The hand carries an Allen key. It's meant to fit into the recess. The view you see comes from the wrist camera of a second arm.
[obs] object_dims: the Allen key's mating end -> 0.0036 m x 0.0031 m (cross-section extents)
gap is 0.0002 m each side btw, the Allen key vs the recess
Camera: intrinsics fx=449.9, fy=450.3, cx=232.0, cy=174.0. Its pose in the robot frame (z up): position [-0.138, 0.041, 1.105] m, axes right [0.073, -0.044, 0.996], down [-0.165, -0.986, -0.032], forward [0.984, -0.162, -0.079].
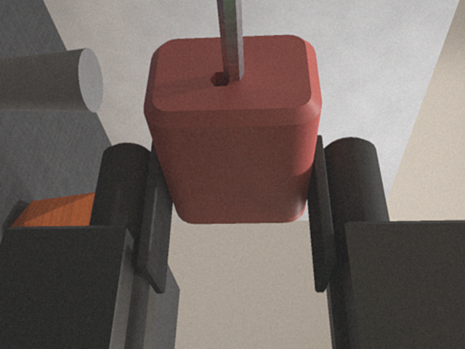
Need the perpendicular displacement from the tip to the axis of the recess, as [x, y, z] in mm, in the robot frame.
[-0.4, -0.3, -2.4]
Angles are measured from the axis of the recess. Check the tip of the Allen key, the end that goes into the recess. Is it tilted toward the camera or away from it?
Away from it
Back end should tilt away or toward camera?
away
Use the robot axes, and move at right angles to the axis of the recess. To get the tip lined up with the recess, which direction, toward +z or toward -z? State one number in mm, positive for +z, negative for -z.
-2
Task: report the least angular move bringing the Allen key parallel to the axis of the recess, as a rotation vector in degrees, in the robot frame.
[0, 0, -6]
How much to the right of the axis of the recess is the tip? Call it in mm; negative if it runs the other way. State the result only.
2
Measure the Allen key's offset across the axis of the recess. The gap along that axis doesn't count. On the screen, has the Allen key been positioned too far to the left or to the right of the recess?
It has been positioned too far to the right.
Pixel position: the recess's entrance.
(220, 78)
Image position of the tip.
(234, 75)
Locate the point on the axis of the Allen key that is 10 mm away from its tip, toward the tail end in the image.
(231, 33)
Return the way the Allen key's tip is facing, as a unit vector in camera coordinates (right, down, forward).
[0.05, 0.47, 0.88]
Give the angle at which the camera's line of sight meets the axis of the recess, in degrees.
46 deg
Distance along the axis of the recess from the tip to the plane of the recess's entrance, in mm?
0 mm
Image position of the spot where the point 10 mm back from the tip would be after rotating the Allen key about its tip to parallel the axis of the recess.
(230, 28)
